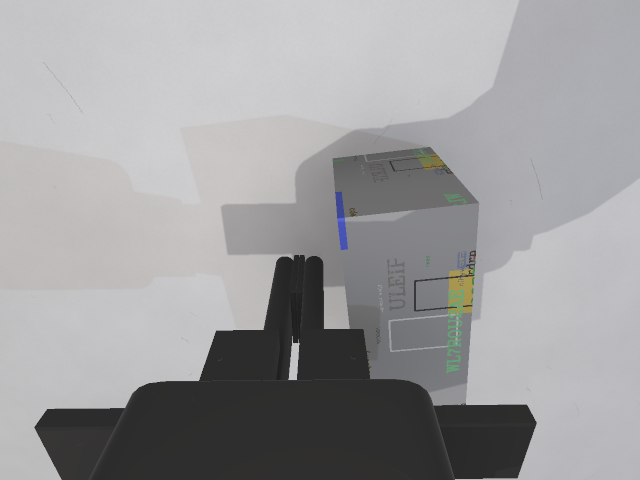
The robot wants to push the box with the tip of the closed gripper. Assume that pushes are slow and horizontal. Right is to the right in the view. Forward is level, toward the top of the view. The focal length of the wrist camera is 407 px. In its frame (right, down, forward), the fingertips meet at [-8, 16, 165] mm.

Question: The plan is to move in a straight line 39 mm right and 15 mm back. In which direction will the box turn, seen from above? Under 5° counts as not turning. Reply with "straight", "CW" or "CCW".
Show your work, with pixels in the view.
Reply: The push goes from [300, 279] to [393, 308].
In the view, it goes mostly right.
The center of mass is at [396, 290]. Projected to the push's height, it's at [391, 271].
The push's line passes below the center of mass.
Pushing right, below the center of mass, turns it counterclockwise.
Answer: CCW

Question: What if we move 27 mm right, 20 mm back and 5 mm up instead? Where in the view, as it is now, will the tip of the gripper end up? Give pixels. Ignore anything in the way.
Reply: [366, 327]
